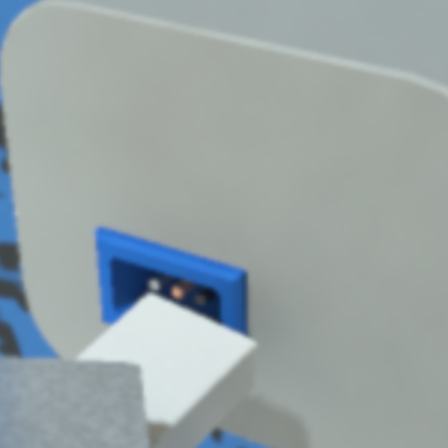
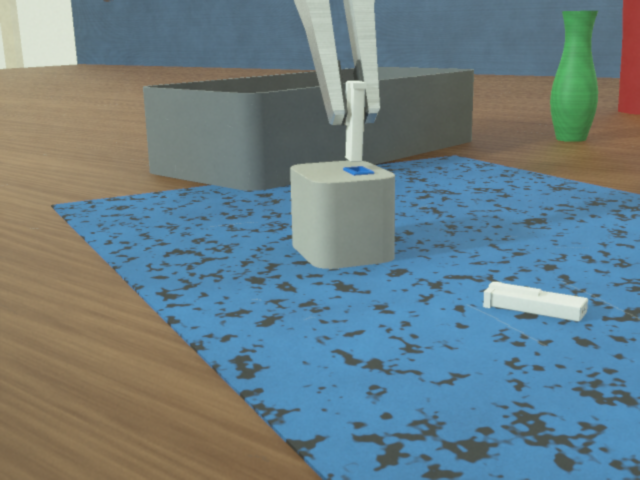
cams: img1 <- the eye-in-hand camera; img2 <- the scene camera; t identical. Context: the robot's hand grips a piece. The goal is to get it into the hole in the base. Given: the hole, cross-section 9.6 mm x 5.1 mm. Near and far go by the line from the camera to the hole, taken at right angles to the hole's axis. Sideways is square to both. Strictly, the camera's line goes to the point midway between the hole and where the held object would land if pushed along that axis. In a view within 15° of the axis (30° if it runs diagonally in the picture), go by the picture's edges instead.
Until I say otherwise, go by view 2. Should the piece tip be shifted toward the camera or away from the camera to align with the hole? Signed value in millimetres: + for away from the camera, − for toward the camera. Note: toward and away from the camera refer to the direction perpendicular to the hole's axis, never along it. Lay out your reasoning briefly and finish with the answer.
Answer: View 2: leading end at [353, 159], hole at [358, 169]
View 1: leading end at [202, 339], hole at [165, 302]
Let g be the gap along the axis, d the offset away from view 2's camera, and s the offset to the right in view 2
s ≈ -1.8 mm
In view 2 it looks 3.5 mm out along the axis: 0.98 g + 0.18 d = 3.5
In view 1 it looks 3.6 mm across the axis (down is positive): 0.92 d + 0.38 s = 3.6
Solving: g = 2.7 mm, d = 4.7 mm
Answer: -4.7

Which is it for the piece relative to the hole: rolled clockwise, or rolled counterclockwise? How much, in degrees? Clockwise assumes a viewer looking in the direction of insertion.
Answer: clockwise, 8°

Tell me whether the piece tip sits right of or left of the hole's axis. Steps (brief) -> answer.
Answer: Leading end at [353, 159], hole at [358, 169]
Gap along the axis ≈ 2.7 mm
Pushed straight in, it lands at [353, 166]
Its miss has a component of 4.7 px left
Scale that way ≈ 2.68 px/mm
Offset = 4.7 / 2.68 = 1.8 mm
Answer: left
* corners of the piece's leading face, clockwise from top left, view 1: [149, 289], [260, 340], [255, 389], [147, 339]
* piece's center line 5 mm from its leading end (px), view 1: [161, 378]
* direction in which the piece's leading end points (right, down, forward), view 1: [0.62, -0.55, 0.57]
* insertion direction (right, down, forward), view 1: [0.62, -0.51, 0.60]
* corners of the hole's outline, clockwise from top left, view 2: [347, 167], [360, 166], [369, 170], [356, 171]
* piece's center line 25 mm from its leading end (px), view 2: [356, 92]
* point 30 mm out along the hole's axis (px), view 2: [358, 86]
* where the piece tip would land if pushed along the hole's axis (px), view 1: [223, 320]
